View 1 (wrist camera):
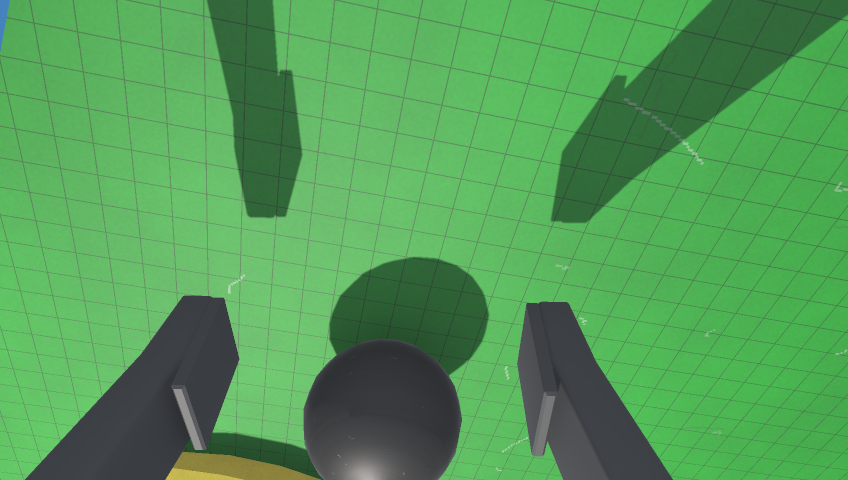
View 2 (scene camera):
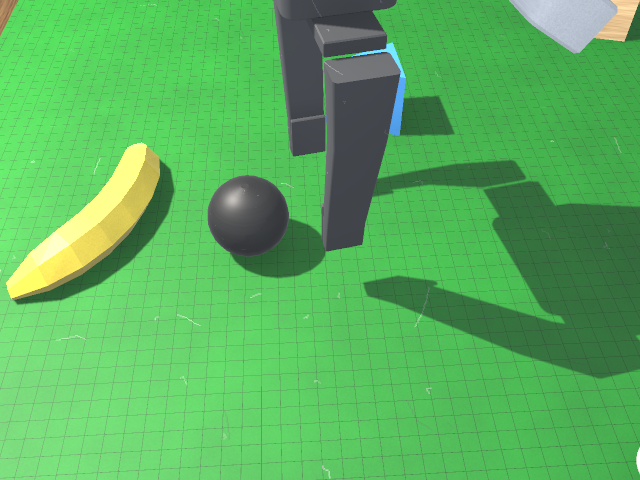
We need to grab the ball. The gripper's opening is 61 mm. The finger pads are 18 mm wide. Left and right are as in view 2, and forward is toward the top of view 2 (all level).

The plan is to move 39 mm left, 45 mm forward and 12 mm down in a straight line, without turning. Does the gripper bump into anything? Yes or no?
Yes
